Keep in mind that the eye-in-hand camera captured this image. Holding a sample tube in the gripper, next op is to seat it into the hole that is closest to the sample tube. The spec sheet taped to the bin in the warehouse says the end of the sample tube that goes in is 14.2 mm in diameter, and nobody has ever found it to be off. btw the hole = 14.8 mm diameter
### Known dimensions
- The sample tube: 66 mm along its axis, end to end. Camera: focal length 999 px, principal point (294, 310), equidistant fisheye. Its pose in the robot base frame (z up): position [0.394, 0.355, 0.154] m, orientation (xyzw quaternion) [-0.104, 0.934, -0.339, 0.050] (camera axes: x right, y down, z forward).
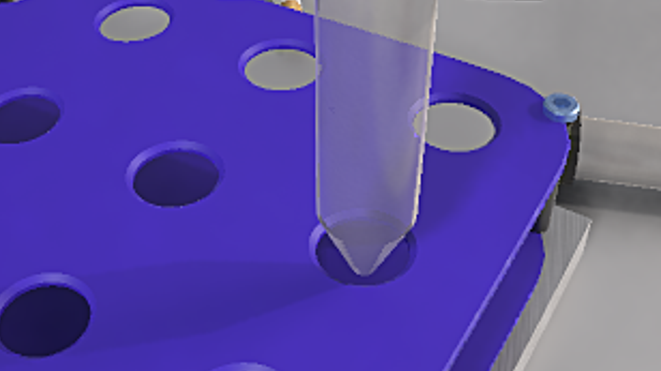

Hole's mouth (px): (363, 246)
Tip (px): (363, 266)
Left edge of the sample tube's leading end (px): (352, 265)
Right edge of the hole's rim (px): (410, 248)
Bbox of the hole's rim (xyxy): [315, 213, 410, 281]
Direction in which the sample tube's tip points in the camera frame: [0.02, 0.60, 0.80]
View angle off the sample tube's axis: 40 degrees
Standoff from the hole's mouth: 0.1 cm
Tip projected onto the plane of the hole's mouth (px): (363, 271)
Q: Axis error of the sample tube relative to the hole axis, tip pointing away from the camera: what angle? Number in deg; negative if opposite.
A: +3
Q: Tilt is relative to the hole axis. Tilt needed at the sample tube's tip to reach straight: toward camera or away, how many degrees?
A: Toward, 3°
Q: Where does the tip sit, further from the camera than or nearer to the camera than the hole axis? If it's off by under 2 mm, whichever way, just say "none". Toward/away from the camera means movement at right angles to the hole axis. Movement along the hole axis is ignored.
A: Nearer
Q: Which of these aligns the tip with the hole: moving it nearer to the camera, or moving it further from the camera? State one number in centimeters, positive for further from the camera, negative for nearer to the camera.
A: +0.5
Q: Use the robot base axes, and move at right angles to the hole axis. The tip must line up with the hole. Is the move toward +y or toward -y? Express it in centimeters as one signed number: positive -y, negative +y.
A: +0.5
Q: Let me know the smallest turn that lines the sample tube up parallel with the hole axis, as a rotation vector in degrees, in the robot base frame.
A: [3, 1, 0]
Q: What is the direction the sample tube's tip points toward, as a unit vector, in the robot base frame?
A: [0.01, -0.05, -1.00]
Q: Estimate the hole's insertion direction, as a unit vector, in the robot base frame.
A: [0.00, 0.00, -1.00]
